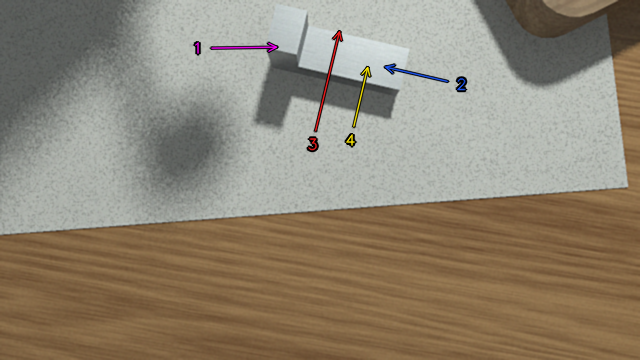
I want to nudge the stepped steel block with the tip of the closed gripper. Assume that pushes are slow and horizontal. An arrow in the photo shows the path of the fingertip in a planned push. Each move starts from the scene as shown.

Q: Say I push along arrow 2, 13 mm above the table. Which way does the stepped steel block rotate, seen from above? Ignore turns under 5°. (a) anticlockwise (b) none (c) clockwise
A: b

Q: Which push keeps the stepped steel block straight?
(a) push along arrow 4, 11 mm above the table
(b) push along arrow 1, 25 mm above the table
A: (b)
